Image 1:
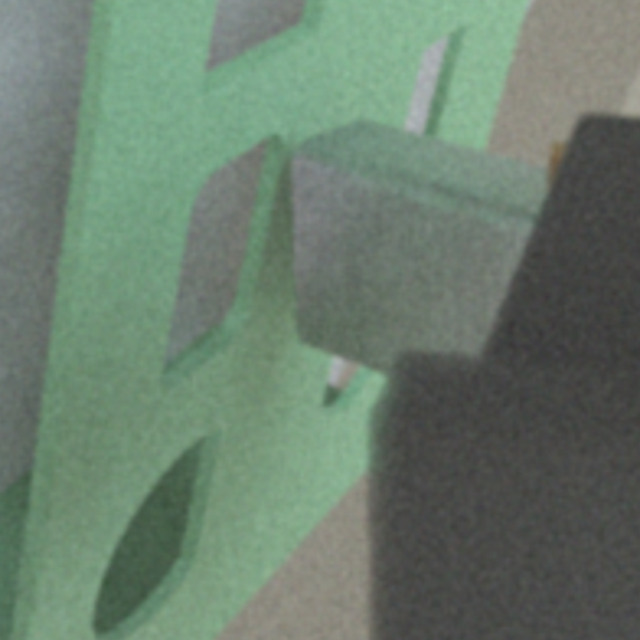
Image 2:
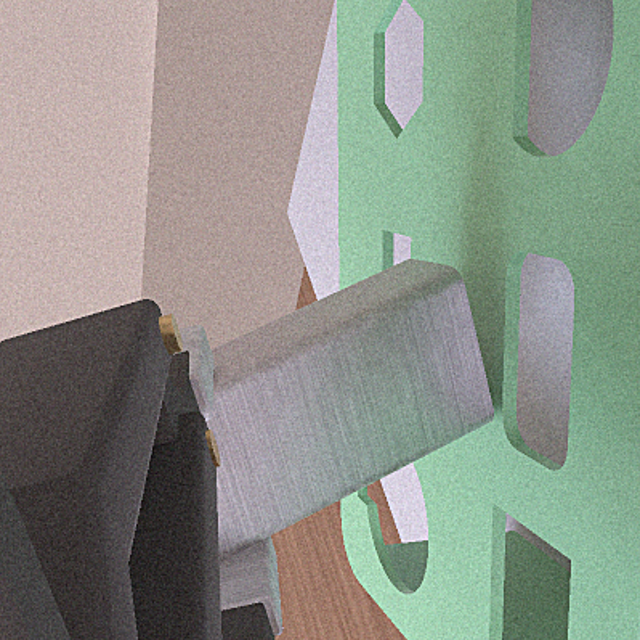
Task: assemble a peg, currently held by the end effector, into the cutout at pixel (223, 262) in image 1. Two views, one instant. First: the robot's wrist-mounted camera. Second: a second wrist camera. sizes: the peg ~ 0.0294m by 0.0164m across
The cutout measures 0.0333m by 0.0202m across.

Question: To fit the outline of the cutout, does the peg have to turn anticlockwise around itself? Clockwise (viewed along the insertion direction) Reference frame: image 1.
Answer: yes
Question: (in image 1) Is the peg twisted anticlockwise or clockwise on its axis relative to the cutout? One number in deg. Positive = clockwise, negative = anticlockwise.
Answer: 2
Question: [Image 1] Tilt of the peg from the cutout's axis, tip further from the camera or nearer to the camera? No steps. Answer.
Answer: further
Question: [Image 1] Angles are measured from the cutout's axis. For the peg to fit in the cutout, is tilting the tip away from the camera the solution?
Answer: No
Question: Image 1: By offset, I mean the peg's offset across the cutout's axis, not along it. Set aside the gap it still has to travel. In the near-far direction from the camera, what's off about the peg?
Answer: It's too far from the camera.
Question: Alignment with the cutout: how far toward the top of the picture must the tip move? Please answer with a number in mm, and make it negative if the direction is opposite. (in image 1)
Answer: -10
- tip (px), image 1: (336, 232)
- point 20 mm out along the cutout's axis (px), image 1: (359, 331)
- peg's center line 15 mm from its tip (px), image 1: (423, 260)
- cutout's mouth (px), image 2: (535, 359)
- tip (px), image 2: (448, 340)
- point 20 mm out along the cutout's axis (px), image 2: (415, 370)
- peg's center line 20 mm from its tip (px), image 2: (353, 386)
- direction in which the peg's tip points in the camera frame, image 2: [0.89, -0.40, 0.24]
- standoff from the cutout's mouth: 7 mm
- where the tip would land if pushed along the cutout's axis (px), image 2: (484, 337)
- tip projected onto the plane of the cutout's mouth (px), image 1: (294, 211)
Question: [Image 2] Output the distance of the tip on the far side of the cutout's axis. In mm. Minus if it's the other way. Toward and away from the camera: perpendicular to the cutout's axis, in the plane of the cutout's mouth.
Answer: 16
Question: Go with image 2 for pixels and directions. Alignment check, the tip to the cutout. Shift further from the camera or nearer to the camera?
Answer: nearer
